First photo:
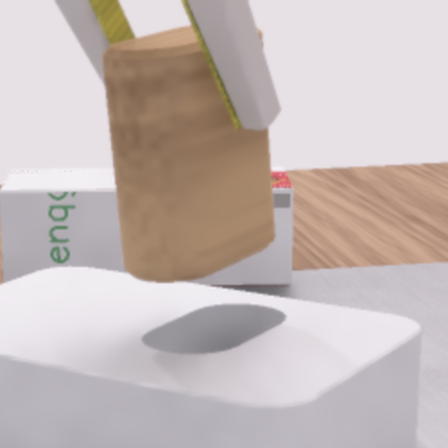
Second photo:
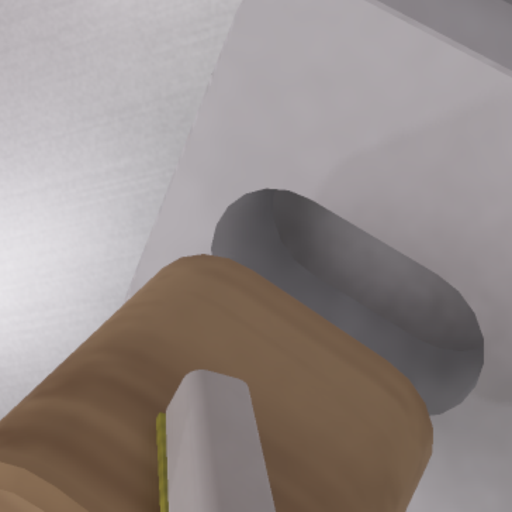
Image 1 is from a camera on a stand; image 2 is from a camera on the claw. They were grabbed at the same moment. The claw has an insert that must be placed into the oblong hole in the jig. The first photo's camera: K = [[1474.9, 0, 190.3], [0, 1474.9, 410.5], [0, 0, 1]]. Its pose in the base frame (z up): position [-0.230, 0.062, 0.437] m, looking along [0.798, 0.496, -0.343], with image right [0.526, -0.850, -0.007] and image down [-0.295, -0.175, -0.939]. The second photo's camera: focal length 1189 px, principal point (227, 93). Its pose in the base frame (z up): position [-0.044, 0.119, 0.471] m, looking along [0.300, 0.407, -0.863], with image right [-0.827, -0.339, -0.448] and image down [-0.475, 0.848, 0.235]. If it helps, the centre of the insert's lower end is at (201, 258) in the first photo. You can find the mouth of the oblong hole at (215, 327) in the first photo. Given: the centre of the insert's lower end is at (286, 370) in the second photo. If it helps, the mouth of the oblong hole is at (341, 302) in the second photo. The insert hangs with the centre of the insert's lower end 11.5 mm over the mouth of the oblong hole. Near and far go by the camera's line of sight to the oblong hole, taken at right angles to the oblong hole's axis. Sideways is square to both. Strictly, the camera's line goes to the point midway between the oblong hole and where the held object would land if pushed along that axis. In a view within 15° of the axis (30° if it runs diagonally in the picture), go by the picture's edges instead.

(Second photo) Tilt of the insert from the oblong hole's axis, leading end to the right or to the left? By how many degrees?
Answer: 4 degrees left
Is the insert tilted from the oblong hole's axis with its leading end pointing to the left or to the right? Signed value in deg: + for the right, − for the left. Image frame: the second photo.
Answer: -4
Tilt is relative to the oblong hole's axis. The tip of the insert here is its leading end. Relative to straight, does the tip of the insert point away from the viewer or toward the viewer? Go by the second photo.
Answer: toward
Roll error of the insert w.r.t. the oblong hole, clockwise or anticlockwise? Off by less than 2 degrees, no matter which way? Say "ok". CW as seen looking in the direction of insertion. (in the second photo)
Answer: Clockwise
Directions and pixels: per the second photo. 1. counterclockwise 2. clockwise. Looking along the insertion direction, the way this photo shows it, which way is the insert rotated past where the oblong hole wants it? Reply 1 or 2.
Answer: 2
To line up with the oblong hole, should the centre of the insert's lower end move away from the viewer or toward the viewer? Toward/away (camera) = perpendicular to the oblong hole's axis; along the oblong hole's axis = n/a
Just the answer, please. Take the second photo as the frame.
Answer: Toward
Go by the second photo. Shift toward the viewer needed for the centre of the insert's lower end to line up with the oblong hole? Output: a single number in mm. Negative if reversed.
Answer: 3
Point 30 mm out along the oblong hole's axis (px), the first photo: (215, 147)
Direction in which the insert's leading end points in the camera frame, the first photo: [0.08, 0.93, 0.36]
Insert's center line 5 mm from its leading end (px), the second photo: (266, 398)
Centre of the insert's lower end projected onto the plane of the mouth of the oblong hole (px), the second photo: (331, 322)
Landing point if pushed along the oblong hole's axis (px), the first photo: (202, 325)
